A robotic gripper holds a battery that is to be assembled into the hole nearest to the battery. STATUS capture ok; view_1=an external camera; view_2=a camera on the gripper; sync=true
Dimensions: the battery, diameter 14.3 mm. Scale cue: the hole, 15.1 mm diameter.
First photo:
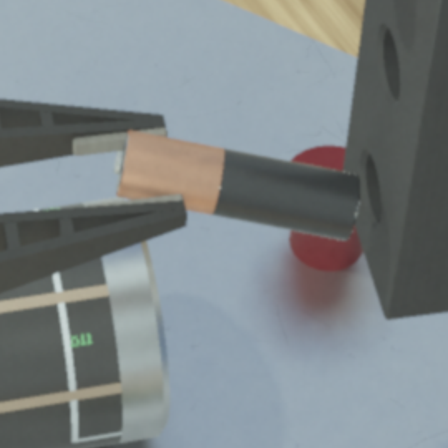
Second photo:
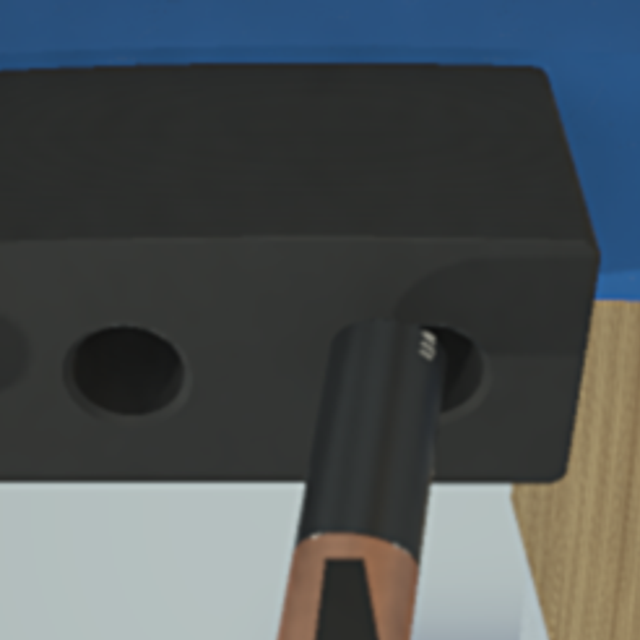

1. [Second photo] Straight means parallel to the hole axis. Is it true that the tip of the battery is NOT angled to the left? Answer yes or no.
yes
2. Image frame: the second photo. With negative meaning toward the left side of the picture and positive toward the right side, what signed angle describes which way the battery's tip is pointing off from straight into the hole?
+10°
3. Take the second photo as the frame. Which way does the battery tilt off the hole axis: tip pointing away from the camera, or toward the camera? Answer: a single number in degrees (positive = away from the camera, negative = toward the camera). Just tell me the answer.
-15
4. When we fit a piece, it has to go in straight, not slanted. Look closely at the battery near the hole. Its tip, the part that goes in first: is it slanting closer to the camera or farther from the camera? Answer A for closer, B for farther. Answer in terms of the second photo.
A
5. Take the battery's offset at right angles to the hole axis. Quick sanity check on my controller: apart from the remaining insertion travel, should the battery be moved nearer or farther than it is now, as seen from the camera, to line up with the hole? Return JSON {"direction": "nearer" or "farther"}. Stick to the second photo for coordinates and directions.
{"direction": "farther"}
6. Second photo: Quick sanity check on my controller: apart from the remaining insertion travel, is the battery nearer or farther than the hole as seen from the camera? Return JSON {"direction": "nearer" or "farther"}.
{"direction": "nearer"}
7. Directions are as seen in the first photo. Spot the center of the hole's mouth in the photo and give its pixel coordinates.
(370, 188)
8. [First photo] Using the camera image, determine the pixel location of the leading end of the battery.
(353, 207)
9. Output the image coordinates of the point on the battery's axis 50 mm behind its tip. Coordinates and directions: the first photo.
(121, 163)
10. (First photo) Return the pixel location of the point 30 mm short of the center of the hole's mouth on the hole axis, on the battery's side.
(235, 204)
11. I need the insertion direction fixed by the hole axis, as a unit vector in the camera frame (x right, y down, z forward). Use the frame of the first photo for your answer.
[0.99, -0.10, 0.11]
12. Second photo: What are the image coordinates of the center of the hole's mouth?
(426, 376)
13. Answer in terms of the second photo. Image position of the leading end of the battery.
(388, 353)
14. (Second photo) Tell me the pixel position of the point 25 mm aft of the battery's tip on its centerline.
(360, 531)
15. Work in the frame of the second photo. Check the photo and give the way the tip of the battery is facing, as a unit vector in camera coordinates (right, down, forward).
[0.15, -0.86, 0.49]
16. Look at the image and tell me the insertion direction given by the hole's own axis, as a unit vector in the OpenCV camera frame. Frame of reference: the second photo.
[0.00, -0.70, 0.71]
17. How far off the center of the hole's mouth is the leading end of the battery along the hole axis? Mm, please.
6.6 mm
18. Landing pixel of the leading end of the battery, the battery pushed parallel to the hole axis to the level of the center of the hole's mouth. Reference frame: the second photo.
(386, 320)
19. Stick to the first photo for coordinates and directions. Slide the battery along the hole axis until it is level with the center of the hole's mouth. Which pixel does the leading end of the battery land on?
(383, 203)
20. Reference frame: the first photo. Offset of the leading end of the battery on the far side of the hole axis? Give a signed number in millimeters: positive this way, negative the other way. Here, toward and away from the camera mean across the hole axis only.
-9.9
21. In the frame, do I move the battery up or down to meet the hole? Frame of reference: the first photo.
up
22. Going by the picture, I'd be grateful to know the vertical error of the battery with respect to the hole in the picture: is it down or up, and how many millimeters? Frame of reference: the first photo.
Down, 3.6 mm
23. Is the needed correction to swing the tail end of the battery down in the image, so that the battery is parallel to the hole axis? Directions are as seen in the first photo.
Yes
